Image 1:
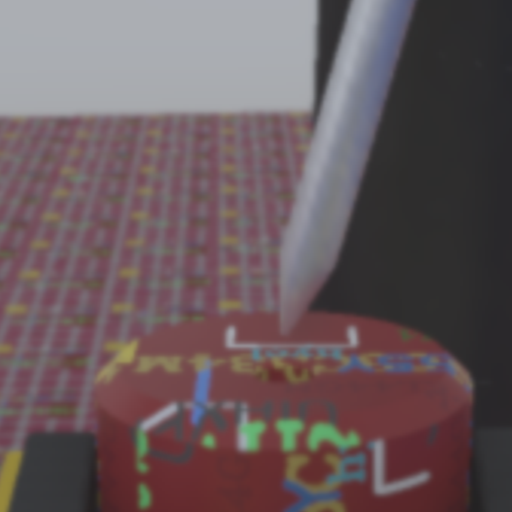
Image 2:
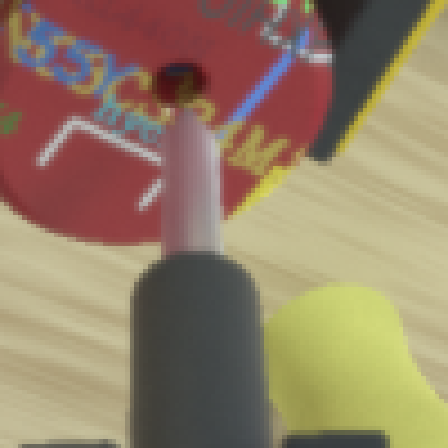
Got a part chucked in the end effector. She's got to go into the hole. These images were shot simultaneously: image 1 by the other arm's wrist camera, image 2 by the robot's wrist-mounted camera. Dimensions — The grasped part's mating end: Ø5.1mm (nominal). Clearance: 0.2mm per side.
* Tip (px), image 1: (285, 334)
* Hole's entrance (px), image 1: (285, 371)
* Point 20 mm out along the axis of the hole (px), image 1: (283, 156)
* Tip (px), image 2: (186, 110)
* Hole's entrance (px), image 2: (178, 87)
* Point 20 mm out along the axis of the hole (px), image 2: (226, 223)
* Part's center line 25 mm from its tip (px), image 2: (192, 243)
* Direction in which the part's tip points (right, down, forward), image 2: [0.00, -0.50, 0.86]
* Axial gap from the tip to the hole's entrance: 3.6 mm
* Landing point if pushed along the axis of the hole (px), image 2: (178, 87)
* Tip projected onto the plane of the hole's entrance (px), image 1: (285, 371)
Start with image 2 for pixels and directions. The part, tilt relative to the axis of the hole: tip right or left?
Right
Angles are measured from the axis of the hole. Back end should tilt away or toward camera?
away
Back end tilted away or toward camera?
toward
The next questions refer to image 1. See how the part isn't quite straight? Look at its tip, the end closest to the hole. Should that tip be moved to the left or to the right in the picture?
Right
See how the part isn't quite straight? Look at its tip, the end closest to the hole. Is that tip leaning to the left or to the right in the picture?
Left
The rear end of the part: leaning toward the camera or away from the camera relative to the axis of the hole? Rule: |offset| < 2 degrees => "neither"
Toward
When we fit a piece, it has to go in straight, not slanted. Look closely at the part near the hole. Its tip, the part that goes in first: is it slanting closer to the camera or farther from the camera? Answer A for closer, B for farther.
B
